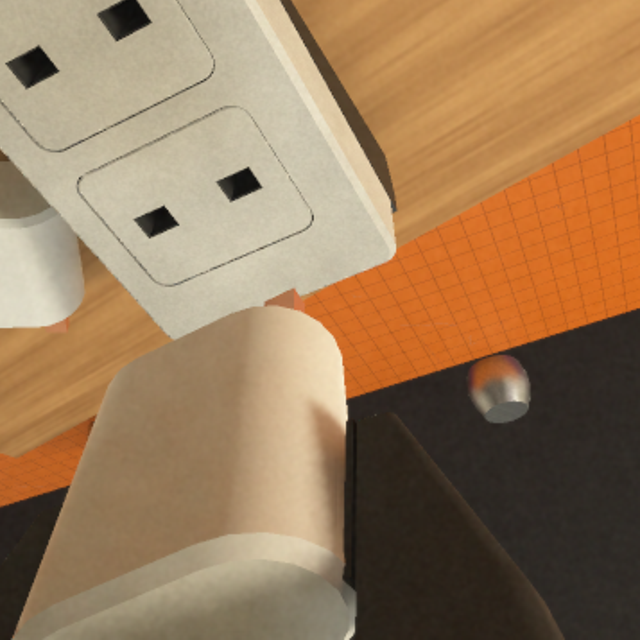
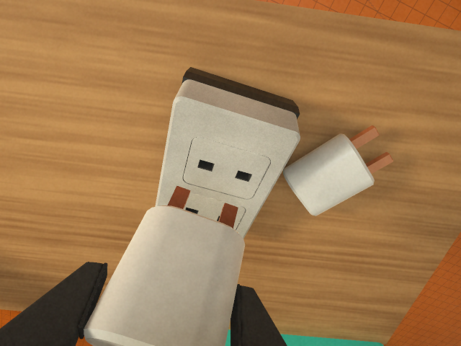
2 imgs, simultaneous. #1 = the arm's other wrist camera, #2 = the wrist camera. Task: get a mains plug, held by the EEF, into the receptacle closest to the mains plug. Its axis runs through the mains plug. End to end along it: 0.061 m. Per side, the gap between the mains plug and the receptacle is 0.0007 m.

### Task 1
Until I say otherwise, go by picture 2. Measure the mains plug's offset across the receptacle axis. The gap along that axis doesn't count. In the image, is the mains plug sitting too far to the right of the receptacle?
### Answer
No

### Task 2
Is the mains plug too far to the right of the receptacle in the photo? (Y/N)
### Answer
N

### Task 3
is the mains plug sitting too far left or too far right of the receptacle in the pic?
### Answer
too far left

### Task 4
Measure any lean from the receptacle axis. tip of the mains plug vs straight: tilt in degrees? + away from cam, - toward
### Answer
-5°

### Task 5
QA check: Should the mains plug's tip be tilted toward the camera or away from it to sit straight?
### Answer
The tip should be tilted 5° away from the camera.

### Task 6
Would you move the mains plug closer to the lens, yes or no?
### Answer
No

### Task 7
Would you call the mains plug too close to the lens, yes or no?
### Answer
Yes

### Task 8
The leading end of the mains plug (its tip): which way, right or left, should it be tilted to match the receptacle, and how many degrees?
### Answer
Left, 7°

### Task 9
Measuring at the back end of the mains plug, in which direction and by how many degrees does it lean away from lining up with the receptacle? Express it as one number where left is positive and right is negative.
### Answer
+7°

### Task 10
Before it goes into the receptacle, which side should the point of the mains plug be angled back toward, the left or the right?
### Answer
It should be angled back toward the left.
